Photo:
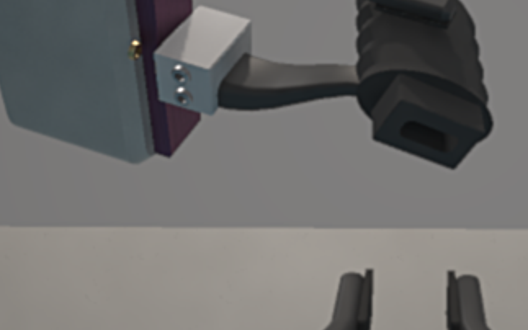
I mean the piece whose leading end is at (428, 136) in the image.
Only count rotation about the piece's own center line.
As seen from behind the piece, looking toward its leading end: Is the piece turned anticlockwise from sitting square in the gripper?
yes
